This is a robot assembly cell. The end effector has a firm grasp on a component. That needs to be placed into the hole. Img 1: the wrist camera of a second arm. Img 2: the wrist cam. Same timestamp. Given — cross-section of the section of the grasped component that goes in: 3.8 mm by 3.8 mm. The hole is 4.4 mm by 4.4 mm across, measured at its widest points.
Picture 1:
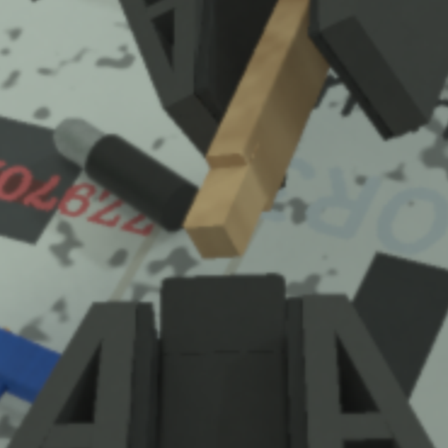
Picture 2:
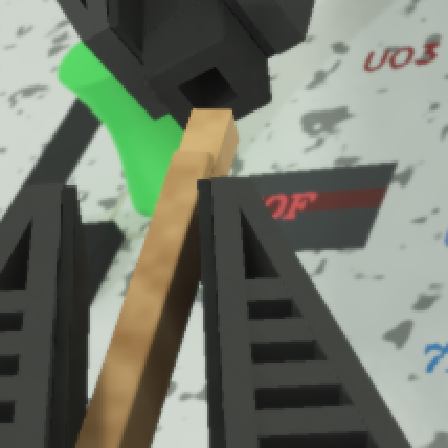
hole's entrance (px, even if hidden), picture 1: [226, 311]
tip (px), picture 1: [212, 242]
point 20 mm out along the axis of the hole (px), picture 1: [225, 131]
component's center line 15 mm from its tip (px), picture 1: [267, 118]
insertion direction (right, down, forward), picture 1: [0.05, 0.81, -0.59]
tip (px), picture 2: [216, 123]
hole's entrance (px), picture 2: [208, 91]
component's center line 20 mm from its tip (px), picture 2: [163, 291]
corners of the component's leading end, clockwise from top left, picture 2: [192, 108], [232, 109], [239, 137], [201, 136]
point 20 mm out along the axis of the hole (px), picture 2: [216, 224]
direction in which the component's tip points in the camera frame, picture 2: [0.20, -0.77, 0.61]
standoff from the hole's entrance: 6.7 mm
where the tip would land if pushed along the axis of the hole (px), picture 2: [213, 82]
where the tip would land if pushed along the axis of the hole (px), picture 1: [212, 306]
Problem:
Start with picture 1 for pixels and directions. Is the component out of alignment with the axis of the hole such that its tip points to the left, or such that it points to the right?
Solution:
left
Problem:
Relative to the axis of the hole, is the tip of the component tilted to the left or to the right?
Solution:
left
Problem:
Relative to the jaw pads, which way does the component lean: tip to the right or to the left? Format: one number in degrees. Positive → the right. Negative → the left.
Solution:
-15
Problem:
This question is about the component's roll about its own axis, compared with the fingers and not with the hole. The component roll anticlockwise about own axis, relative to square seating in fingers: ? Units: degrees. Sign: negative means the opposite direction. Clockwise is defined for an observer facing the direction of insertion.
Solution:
10
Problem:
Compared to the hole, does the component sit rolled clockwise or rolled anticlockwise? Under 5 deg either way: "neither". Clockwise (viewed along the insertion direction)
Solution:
clockwise
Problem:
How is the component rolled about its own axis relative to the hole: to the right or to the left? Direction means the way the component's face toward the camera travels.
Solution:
left
